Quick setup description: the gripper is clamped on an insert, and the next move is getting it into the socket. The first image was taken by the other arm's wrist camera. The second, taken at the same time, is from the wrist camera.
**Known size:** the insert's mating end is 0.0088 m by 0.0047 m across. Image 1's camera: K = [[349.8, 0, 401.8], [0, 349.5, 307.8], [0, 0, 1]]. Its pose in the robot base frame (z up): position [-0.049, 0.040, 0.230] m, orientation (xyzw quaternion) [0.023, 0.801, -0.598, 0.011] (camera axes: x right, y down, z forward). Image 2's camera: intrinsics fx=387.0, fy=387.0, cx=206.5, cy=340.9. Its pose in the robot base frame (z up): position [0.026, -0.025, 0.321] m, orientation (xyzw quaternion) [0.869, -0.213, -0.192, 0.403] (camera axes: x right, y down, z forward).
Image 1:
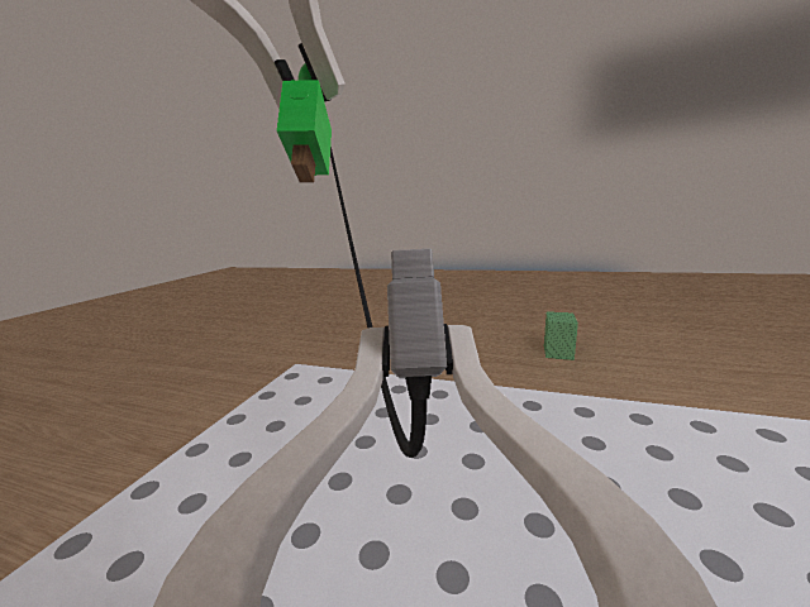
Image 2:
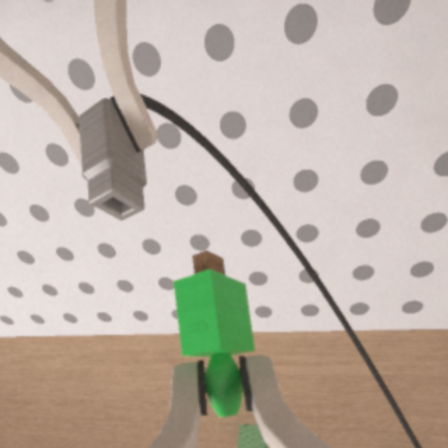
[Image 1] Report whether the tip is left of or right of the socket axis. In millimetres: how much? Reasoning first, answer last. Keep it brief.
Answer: Tip at (302, 174), socket at (411, 259)
Gap along the axis ≈ 29.4 mm
Pushed straight in, it lands at (301, 263)
Its miss has a component of 110.0 px left
Scale that way ≈ 3.44 px/mm
Offset = 110.0 / 3.44 = 32.0 mm
Answer: 32.0 mm left
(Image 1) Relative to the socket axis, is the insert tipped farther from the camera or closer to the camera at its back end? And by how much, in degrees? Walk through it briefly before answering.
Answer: Tip at (302, 174)
30 mm back along its center line: (309, 99)
If it were straight, that would be at (304, 94)
The difference has a component of 5.0 px farther from the camera
At about 2.5 px/mm, that's 5.0 / 2.5 = 2.0 mm
Its back end leans asin(2.0 / 30) = 4° that way, so its tip points closer to the camera
Answer: 4° farther
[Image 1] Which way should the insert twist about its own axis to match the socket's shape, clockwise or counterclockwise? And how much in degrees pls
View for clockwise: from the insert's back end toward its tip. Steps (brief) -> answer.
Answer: Across its tip, its midline runs from (295, 174) to (310, 174)
Matched to the socket, that would run from (295, 174) to (310, 174)
So it's rolled about 0°
Answer: 0°
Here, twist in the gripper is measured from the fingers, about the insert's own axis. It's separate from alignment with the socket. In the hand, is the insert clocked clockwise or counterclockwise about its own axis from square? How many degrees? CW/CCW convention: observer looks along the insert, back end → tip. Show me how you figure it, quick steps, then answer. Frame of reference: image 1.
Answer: Across its tip, its midline runs from (295, 174) to (310, 174)
Square in the fingers, that would run from (297, 176) to (308, 171)
So it's rolled about 29° counterclockwise
Answer: 29° counterclockwise
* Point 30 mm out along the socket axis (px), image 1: (405, 169)
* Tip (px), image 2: (208, 256)
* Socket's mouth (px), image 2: (117, 206)
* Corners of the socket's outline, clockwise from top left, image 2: (102, 204), (113, 198), (132, 209), (122, 215)
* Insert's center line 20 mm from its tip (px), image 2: (217, 329)
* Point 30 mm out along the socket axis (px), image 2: (124, 292)
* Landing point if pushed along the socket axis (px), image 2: (195, 161)
